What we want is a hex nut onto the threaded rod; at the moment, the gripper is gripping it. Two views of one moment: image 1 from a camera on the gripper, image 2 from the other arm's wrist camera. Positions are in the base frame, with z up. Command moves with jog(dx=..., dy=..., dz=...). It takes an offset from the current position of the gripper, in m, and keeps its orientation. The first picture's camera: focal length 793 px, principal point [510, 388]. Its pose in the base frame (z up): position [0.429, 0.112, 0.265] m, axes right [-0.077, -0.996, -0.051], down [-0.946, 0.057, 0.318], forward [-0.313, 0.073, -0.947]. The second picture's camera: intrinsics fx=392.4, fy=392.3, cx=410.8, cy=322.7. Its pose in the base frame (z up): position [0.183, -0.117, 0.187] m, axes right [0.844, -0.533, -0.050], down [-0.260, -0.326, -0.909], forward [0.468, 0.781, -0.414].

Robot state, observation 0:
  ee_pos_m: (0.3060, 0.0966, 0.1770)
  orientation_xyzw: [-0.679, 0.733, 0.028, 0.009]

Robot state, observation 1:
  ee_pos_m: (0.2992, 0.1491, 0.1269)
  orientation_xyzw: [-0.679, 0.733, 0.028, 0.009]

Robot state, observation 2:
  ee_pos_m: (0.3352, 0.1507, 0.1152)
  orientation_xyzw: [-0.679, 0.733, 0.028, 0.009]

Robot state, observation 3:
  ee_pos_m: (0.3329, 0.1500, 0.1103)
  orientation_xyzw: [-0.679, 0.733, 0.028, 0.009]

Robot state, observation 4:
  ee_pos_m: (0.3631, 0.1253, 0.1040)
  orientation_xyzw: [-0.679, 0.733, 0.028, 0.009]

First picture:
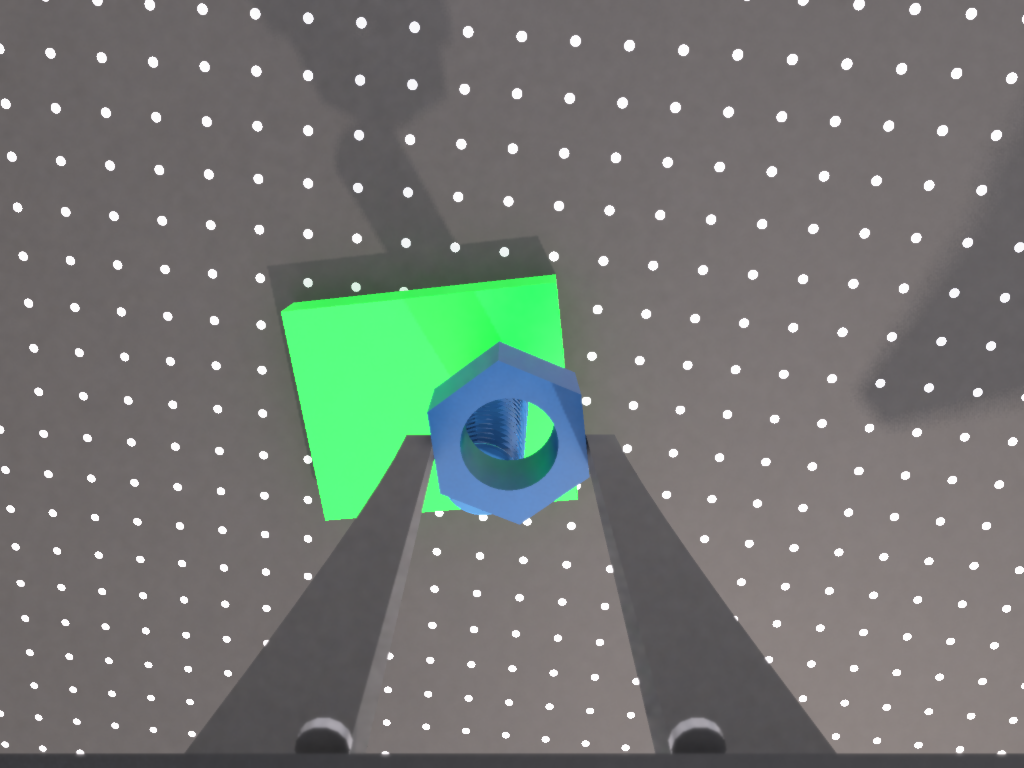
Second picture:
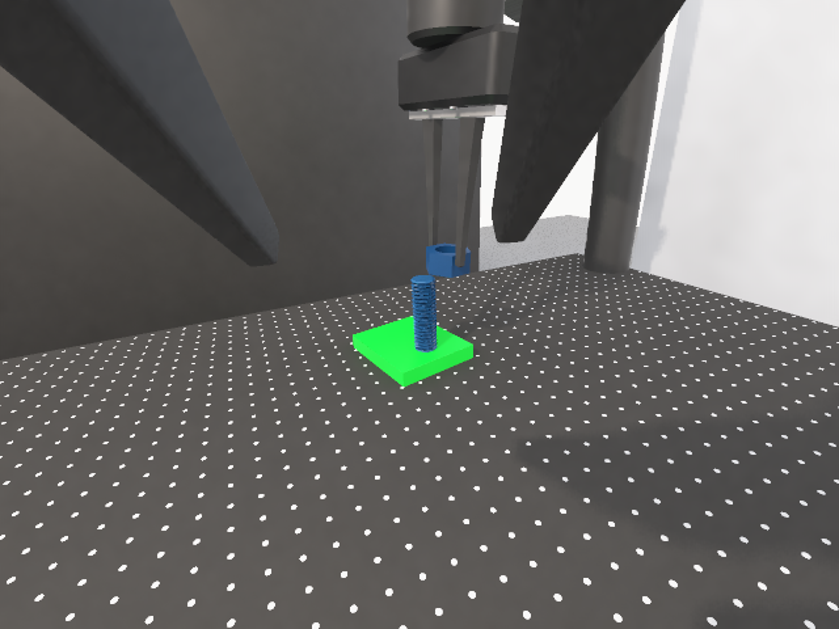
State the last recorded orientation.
[-0.679, 0.733, 0.028, 0.009]

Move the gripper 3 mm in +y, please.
jog(dx=0.0000, dy=0.0030, dz=0.0000)
